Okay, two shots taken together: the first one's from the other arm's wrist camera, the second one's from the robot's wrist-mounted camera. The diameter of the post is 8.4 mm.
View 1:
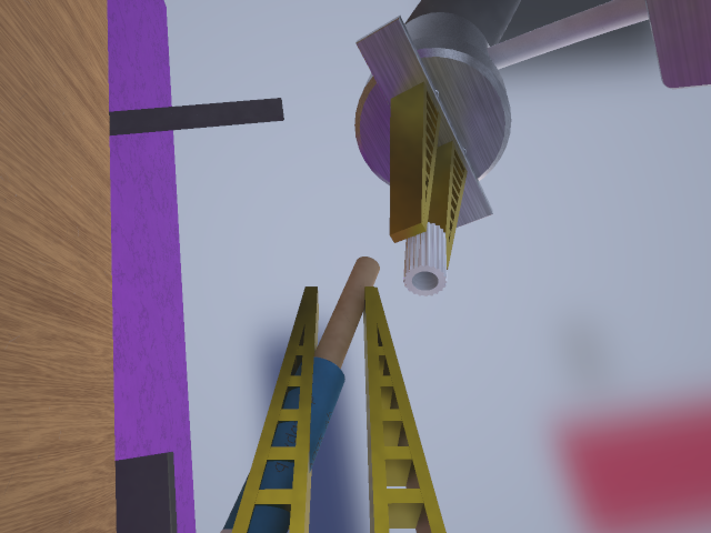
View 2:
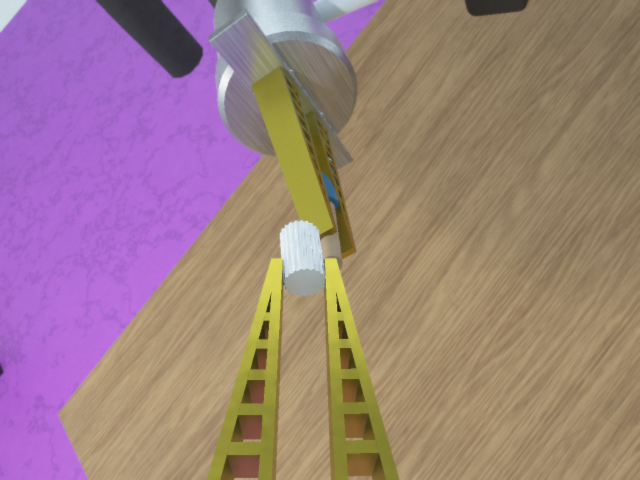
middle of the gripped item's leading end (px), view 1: (425, 281)
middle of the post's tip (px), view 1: (367, 265)
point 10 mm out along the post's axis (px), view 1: (375, 246)
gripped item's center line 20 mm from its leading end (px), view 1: (425, 242)
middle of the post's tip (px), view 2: (331, 264)
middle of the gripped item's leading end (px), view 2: (299, 234)
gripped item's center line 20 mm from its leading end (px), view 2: (304, 276)
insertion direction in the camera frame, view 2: [-0.04, -0.56, 0.83]
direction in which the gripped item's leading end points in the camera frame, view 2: [-0.11, -0.70, 0.71]
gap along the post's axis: 1.5 mm
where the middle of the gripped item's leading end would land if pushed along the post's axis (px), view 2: (299, 232)
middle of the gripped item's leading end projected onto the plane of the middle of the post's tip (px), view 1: (424, 284)
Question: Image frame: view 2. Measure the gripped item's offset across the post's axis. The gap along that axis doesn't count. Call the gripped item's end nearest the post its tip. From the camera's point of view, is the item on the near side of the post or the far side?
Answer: The near side.
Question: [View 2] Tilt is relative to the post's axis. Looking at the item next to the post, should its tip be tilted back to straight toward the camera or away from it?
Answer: Its tip should be tilted back away from the camera.
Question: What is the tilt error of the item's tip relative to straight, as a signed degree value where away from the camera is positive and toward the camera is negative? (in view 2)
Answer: -11°
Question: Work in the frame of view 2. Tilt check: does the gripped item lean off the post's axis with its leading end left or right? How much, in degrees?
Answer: left, 3°
